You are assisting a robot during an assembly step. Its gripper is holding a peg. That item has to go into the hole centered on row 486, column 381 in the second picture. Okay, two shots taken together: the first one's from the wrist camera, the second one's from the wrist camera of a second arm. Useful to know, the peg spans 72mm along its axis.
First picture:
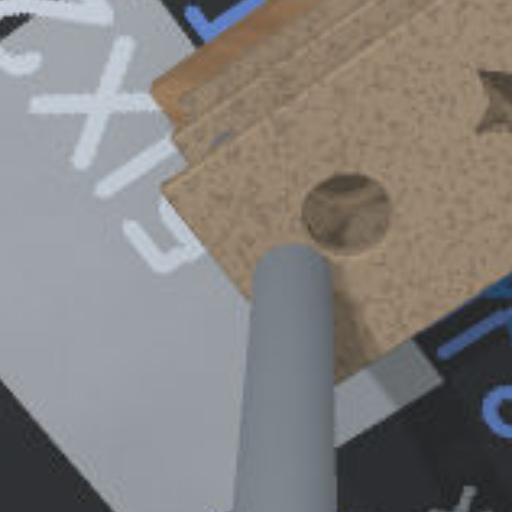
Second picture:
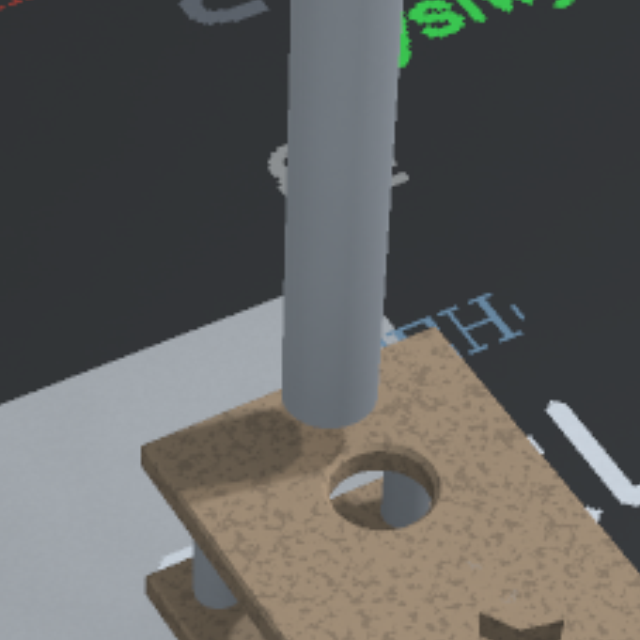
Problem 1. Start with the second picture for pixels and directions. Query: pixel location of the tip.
x=329, y=393

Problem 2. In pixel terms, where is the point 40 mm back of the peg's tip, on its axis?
x=345, y=37

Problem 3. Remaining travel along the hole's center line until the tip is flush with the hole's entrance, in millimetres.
4.9 mm

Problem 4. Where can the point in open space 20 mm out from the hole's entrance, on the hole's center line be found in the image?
x=392, y=329

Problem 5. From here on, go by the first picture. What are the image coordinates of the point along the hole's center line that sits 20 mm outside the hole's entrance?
x=355, y=286

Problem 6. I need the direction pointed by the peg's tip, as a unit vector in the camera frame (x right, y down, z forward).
[0.02, -0.36, 0.93]

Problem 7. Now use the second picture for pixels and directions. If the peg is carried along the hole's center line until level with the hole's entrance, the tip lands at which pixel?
x=327, y=430

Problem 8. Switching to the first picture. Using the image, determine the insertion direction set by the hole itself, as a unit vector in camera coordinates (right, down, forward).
[0.00, -0.36, 0.93]

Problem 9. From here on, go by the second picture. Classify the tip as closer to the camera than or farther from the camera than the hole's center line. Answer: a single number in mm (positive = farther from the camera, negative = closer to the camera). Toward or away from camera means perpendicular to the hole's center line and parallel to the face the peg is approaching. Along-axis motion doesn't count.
6.9

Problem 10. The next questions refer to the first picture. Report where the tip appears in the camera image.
x=292, y=280

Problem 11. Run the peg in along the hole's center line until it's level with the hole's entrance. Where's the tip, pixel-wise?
x=292, y=263

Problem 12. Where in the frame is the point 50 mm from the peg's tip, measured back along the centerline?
x=285, y=507

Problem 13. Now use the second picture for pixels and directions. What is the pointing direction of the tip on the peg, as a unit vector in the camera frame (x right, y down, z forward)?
[0.03, 0.55, 0.83]

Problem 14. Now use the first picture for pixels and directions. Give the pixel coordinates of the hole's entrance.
x=348, y=218

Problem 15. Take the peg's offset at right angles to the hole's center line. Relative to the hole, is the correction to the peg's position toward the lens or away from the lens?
Toward the lens

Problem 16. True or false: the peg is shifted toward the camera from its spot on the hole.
False
